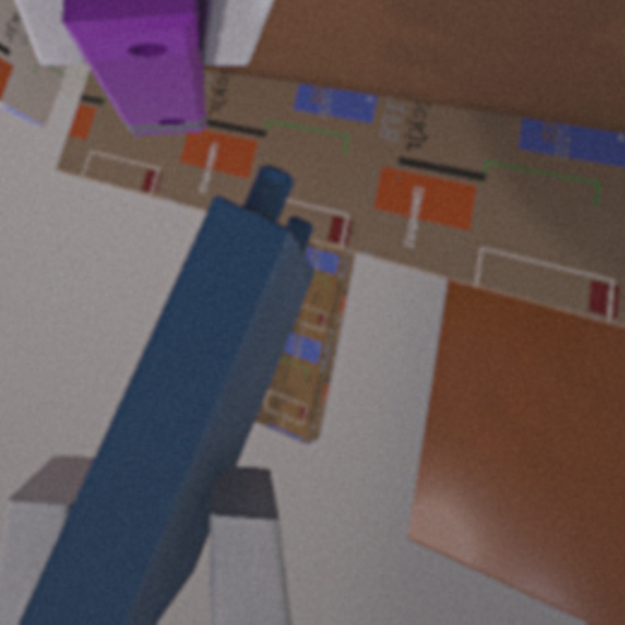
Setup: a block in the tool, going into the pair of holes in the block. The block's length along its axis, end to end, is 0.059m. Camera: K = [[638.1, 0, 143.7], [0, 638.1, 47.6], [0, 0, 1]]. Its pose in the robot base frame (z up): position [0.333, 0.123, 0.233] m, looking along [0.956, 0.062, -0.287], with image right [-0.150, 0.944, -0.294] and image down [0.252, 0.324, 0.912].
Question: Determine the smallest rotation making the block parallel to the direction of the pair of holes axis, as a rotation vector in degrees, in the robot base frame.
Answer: [-27, -9, 0]
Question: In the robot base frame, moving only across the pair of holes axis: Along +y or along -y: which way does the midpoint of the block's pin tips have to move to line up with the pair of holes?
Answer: -y
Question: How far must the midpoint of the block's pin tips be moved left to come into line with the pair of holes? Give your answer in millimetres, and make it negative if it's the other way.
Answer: 18.8
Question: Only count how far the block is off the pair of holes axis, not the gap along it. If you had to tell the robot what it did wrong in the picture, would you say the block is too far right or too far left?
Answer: I'd say it's too far right.
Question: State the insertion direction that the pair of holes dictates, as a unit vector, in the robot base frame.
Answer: [0.10, -0.31, -0.95]
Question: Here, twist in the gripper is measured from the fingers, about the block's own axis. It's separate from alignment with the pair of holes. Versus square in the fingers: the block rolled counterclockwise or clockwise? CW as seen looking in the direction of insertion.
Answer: counterclockwise
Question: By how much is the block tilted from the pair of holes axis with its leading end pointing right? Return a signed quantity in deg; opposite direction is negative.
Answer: 28.6
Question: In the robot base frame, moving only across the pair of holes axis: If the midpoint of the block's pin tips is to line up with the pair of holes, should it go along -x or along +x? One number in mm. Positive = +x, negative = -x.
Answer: -1.7
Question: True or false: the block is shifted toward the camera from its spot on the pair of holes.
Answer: False
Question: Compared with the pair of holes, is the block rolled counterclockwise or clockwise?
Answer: counterclockwise
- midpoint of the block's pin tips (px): (292, 199)
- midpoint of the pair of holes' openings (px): (162, 92)
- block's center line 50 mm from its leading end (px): (148, 539)
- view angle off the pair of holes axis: 73.6 degrees
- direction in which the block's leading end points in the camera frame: [0.45, -0.86, 0.24]
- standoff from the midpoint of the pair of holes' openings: 16.3 mm
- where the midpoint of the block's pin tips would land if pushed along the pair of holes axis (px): (281, 97)
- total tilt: 28.6 degrees
